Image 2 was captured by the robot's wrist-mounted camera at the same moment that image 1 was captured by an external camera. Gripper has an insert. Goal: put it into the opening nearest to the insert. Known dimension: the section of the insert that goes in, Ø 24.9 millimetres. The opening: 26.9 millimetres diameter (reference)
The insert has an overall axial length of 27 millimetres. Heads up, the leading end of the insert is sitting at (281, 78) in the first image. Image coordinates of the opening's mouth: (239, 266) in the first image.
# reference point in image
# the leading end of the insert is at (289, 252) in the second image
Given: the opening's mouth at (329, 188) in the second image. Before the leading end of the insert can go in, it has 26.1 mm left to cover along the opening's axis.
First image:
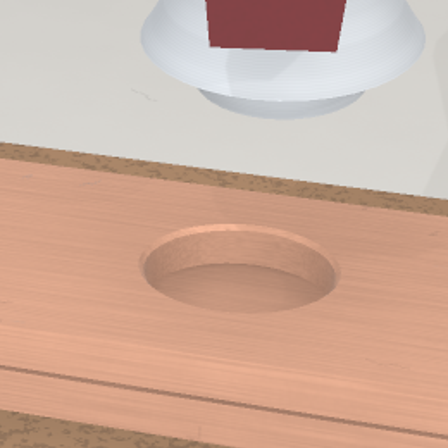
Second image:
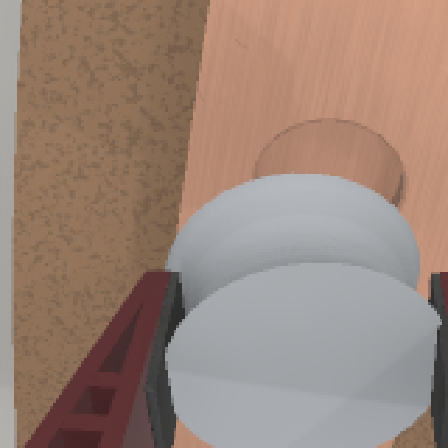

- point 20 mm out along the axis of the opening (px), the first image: (246, 133)
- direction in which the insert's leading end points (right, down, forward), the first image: [0.02, 0.86, 0.51]
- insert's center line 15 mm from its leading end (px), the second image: (299, 316)
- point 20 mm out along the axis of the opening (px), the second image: (328, 252)
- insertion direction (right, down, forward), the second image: [0.00, -0.43, 0.90]
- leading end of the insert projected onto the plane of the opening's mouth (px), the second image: (295, 167)
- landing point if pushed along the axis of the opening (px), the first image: (271, 249)
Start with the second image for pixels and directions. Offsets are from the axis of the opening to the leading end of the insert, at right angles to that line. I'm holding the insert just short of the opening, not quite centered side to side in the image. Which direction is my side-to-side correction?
Rightward.
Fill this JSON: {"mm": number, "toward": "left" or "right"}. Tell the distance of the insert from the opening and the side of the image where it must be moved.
{"mm": 6.1, "toward": "right"}
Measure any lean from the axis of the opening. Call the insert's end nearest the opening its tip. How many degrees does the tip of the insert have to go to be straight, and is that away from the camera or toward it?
2°, away from the camera
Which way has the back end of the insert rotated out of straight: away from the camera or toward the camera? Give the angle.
Away from the camera, 2°
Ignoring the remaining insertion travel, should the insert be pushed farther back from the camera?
Yes.
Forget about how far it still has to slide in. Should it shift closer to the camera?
No
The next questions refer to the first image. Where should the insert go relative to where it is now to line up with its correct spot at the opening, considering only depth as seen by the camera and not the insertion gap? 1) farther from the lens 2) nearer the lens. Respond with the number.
2
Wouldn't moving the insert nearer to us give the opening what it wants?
Yes
